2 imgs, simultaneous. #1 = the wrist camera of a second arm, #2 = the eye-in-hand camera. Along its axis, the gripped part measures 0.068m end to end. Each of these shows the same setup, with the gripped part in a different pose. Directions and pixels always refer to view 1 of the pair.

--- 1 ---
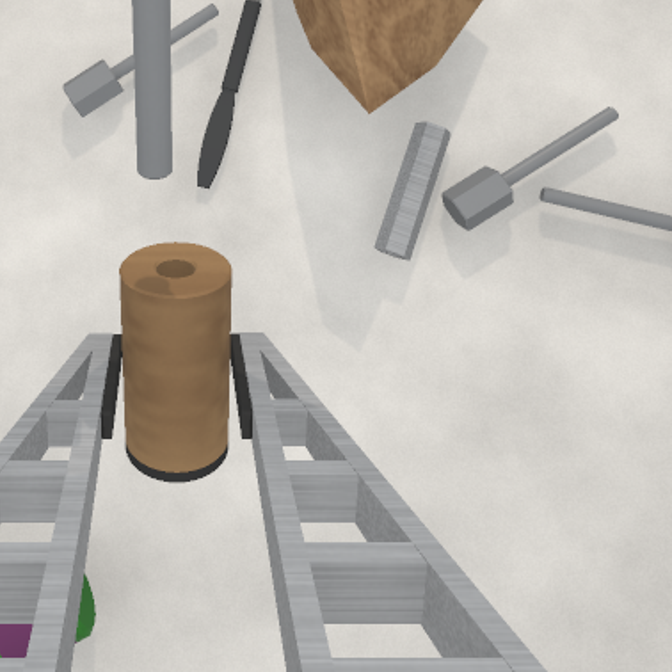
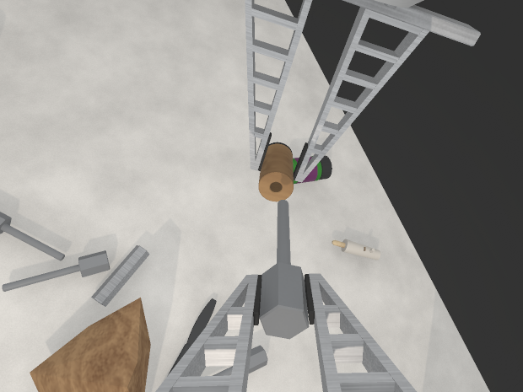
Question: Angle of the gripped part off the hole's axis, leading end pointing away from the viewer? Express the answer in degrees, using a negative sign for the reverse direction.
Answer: 2
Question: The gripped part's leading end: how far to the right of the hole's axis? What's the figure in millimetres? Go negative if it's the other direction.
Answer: -3.1
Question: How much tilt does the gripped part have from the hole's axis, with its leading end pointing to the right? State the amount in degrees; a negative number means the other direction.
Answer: 0
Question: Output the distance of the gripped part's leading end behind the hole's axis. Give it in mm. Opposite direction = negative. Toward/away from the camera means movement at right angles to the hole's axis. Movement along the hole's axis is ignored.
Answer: -3.3
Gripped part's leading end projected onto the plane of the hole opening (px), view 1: (156, 277)
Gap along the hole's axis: 17.9 mm

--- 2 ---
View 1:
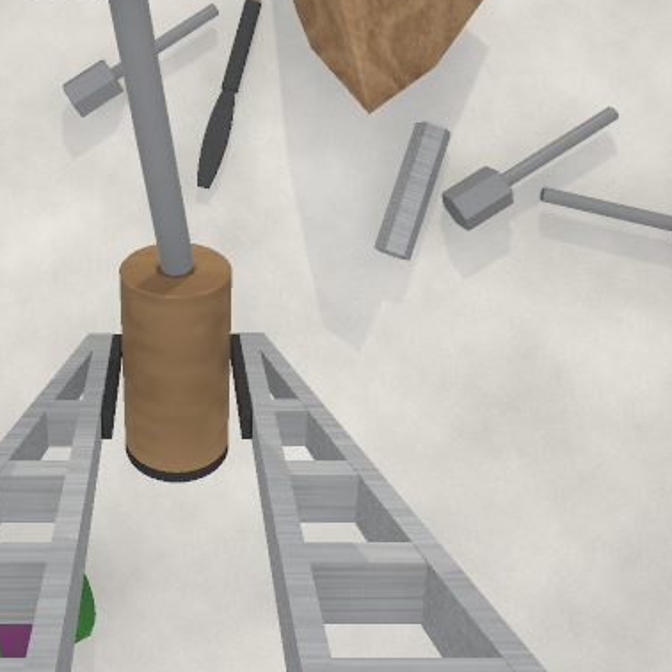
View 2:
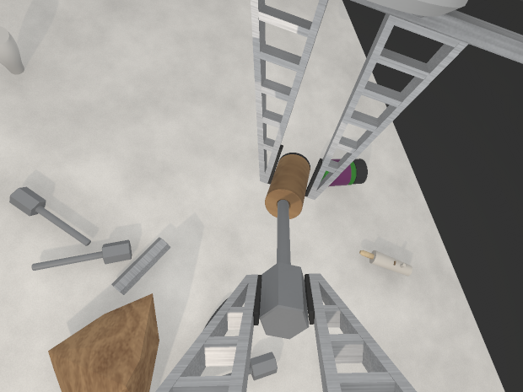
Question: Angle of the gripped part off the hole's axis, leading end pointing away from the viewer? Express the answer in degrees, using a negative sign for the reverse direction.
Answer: 7
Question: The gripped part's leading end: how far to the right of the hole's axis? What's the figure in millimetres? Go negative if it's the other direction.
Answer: 0.4
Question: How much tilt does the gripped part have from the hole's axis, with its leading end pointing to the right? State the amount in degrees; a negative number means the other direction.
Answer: 8
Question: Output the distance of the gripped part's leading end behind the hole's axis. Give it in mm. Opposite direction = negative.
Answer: -1.3
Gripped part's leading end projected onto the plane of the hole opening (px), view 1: (178, 270)
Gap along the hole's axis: 0.6 mm

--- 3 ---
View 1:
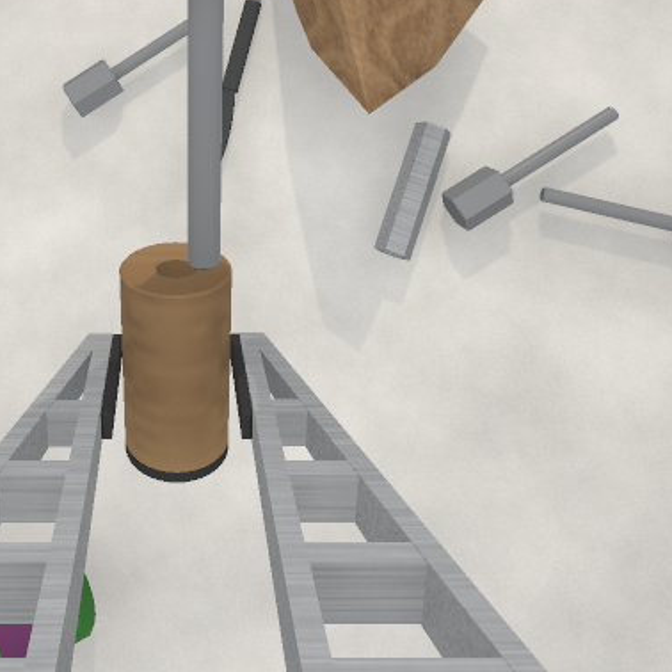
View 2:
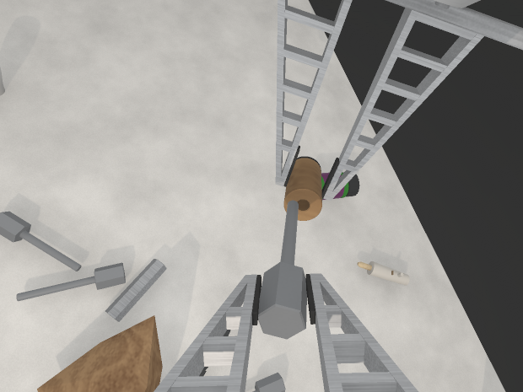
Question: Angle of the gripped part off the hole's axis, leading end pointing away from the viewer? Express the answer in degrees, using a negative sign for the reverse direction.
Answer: 0
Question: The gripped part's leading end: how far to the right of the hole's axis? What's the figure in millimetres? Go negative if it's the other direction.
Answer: 4.6
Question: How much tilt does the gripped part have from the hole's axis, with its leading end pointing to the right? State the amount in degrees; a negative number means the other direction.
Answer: 0
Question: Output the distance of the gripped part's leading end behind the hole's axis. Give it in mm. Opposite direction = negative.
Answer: 0.9
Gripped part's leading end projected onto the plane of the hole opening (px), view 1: (203, 264)
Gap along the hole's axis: 0.2 mm

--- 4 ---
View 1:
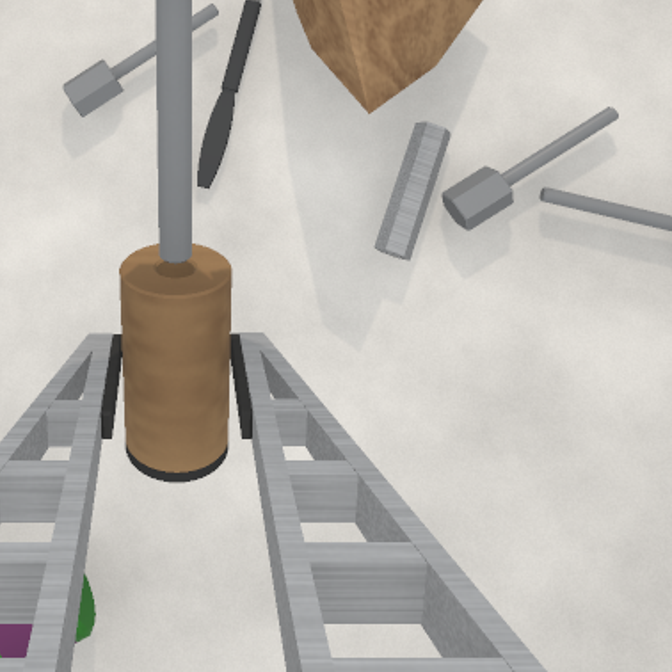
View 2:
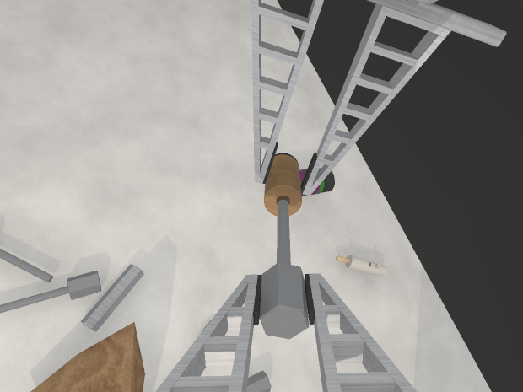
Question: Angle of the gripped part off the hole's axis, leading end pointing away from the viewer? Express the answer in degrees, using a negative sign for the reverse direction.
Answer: 0
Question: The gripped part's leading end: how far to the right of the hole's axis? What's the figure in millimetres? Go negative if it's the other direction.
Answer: 0.0
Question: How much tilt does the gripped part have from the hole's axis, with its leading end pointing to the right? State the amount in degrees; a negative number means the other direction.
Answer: 0
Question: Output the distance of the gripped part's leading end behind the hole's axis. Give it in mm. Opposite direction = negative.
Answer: 0.0
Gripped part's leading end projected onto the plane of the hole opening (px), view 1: (175, 266)
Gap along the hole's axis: 1.8 mm

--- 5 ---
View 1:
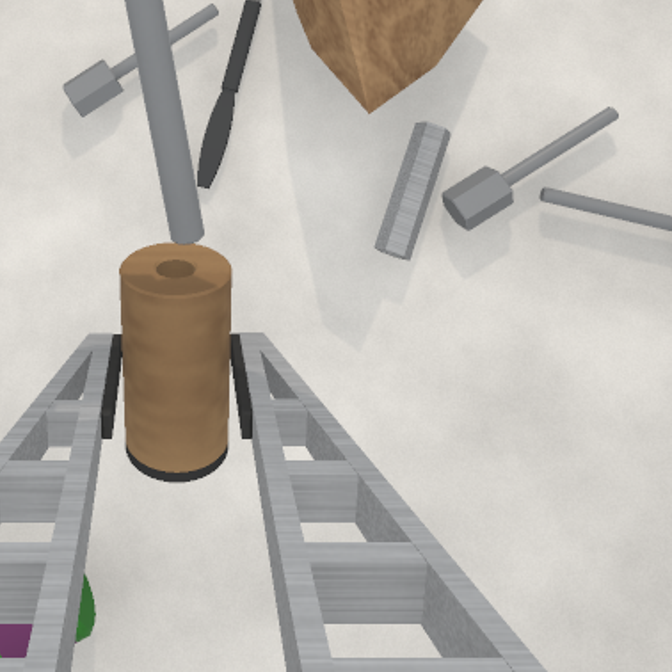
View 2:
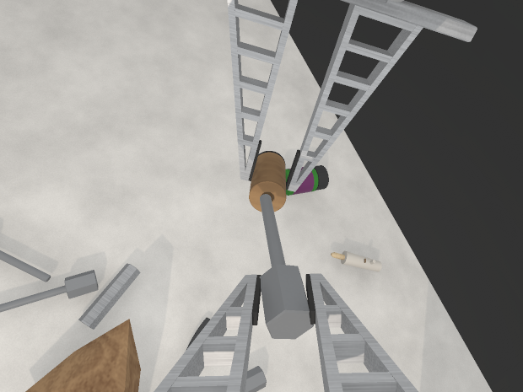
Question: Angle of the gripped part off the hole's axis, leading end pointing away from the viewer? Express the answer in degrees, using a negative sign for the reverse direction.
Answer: -2
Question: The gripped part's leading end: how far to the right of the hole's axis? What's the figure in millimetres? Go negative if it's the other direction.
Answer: 2.1
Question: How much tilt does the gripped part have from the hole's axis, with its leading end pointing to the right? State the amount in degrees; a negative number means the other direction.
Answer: 10
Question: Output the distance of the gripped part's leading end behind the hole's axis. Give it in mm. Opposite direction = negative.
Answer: -4.2
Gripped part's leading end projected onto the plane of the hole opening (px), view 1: (188, 279)
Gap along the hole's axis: 7.3 mm

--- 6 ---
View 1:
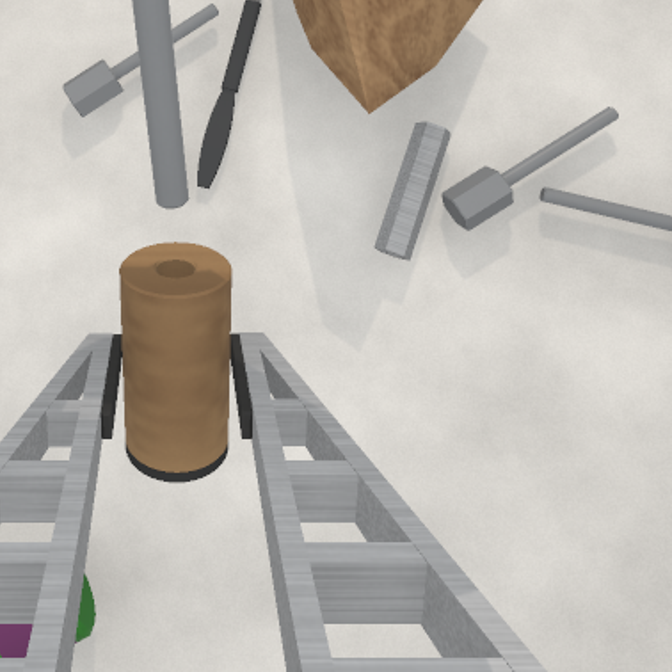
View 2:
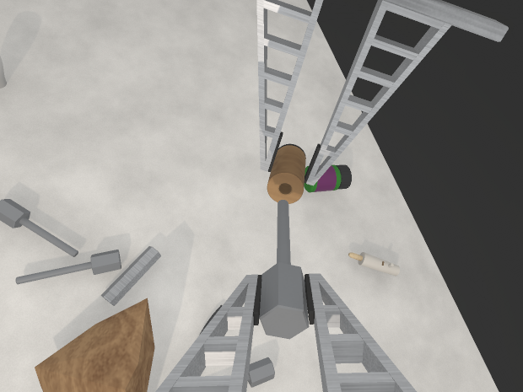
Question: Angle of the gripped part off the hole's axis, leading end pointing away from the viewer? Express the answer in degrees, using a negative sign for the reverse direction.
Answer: 2
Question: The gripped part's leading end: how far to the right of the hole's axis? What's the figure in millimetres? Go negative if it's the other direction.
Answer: -0.4
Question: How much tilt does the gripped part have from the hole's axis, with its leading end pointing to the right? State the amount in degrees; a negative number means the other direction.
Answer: 5
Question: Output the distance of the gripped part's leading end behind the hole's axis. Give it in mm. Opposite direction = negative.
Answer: 1.6
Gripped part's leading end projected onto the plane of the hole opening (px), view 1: (173, 262)
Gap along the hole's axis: 10.8 mm
